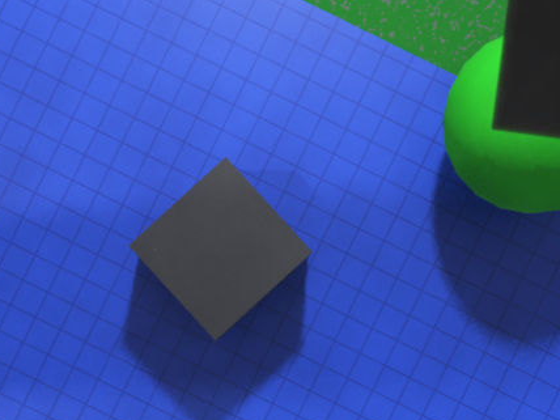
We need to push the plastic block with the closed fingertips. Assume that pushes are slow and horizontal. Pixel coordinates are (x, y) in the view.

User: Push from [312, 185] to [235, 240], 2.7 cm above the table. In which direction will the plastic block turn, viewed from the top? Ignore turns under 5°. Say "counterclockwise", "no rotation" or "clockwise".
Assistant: no rotation
